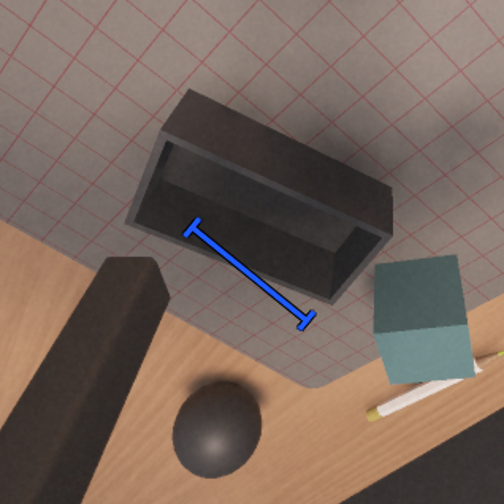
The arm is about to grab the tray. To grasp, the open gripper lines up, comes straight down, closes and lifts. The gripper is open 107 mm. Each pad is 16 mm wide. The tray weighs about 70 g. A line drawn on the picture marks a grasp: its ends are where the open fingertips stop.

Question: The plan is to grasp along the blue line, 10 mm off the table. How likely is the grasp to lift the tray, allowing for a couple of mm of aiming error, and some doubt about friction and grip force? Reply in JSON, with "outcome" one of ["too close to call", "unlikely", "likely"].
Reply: {"outcome": "unlikely"}
